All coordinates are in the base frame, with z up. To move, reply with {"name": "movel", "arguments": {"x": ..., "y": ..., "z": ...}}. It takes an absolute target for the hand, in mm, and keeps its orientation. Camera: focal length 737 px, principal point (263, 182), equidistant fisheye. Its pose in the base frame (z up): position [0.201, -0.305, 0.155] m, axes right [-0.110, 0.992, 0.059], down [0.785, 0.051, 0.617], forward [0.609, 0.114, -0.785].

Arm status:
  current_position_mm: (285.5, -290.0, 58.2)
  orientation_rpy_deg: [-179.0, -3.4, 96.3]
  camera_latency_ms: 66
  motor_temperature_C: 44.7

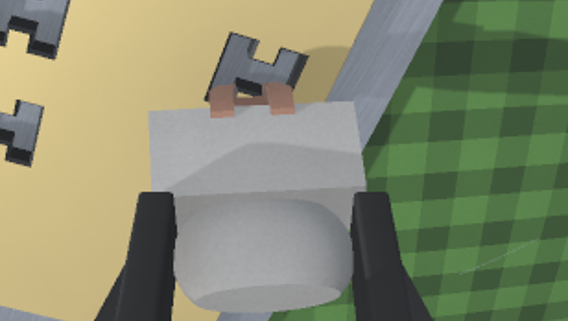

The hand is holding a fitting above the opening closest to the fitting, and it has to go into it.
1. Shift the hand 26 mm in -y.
{"name": "movel", "arguments": {"x": 285.5, "y": -316.0, "z": 58.2}}

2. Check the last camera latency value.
66 ms
